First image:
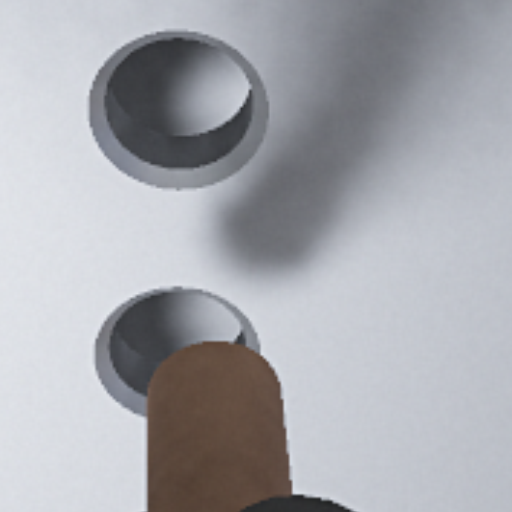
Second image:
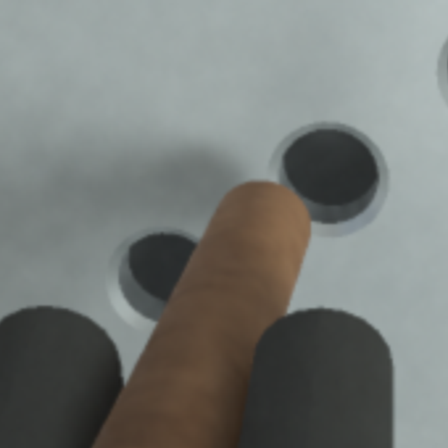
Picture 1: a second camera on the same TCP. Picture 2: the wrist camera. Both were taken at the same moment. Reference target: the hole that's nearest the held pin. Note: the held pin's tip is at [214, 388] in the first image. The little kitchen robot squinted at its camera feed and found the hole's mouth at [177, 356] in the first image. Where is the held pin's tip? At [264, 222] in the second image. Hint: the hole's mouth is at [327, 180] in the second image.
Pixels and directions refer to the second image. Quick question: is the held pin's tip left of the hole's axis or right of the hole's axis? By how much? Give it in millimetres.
left, 4 mm
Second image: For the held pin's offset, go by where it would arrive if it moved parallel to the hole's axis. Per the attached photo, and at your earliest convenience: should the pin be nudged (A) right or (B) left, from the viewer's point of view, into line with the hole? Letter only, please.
A
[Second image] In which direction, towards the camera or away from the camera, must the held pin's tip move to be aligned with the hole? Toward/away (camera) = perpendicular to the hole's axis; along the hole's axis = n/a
towards
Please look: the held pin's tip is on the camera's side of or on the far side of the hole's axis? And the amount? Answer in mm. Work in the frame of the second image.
far side, 1 mm
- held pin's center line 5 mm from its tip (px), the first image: [217, 444]
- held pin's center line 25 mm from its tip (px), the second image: [192, 394]
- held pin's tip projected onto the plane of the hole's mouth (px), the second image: [275, 183]
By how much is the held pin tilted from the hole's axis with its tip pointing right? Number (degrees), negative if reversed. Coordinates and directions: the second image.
3
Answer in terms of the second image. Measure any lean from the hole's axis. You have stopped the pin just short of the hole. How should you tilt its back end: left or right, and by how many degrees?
Right, 3°
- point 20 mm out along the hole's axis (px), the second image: [308, 291]
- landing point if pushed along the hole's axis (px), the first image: [214, 305]
